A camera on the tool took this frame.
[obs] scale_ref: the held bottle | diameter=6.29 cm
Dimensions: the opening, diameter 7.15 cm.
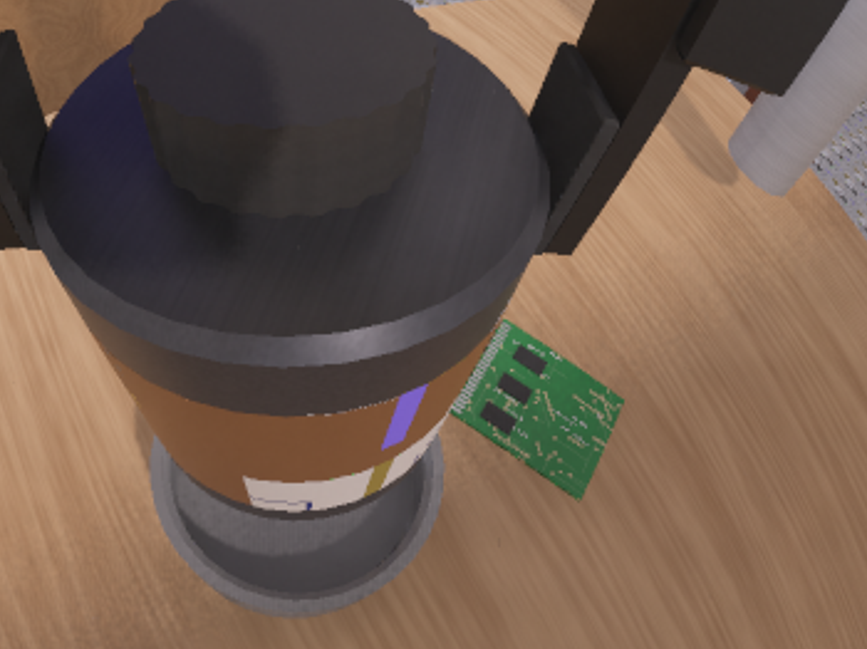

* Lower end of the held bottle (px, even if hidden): x=296, y=376
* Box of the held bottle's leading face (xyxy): [160, 264, 432, 512]
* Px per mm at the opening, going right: 3.7
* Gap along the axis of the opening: 41.4 mm
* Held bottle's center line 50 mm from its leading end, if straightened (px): x=307, y=223
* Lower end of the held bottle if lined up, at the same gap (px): x=306, y=400
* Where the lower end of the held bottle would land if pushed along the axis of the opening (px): x=291, y=442

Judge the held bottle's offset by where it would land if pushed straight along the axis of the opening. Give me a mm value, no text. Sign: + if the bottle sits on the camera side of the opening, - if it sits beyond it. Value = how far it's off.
-5.3

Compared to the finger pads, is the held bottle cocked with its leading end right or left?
Right
